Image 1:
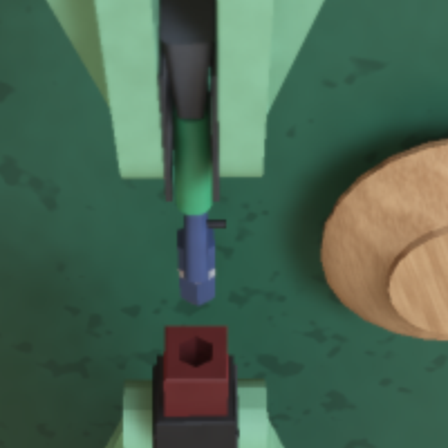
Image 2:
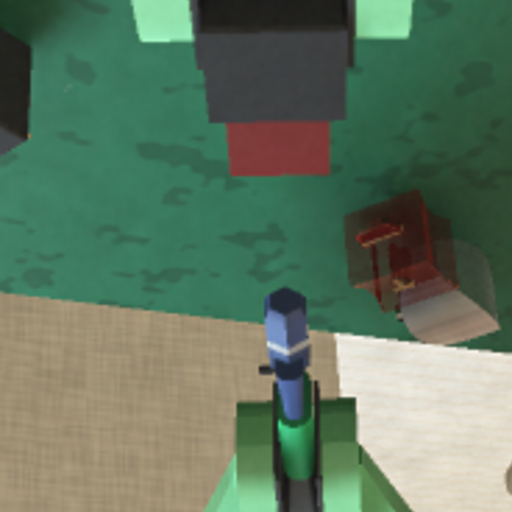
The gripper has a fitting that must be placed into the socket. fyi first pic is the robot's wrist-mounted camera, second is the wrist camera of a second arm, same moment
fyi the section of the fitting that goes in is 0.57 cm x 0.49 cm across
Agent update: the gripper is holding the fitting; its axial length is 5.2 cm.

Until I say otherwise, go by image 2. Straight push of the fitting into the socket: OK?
Not yet. Move the fitting 6.2 mm away from the viewer. Then push it straight in.
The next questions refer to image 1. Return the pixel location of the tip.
x=198, y=294
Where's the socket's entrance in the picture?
x=196, y=351
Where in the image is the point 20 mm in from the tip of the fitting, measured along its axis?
x=194, y=201
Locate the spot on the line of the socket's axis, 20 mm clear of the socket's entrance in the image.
x=196, y=273
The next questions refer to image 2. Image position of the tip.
x=284, y=300
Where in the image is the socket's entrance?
x=280, y=135
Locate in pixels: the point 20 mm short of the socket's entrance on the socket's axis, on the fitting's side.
x=284, y=242
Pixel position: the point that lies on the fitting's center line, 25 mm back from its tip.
x=294, y=406
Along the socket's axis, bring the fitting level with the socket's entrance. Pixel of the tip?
x=279, y=182
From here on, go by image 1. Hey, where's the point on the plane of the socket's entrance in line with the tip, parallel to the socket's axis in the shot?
x=196, y=384
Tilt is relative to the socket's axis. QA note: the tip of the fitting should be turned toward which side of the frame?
Left
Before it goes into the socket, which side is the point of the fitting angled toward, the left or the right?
It's angled toward the right.
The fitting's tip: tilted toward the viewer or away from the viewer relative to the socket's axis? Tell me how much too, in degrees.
1° away
